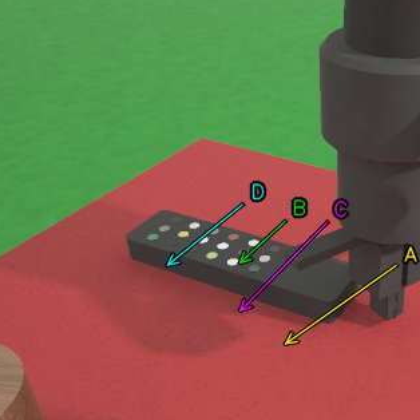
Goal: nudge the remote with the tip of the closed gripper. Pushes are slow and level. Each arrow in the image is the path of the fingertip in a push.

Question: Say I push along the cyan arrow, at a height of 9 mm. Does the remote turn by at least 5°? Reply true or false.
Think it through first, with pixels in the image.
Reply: The push goes from [242, 204] to [167, 264].
In the image, it goes mostly left.
The center of mass is at [239, 261].
The push's line passes above the center of mass.
Pushing left, above the center of mass, turns it counterclockwise.
Answer: true
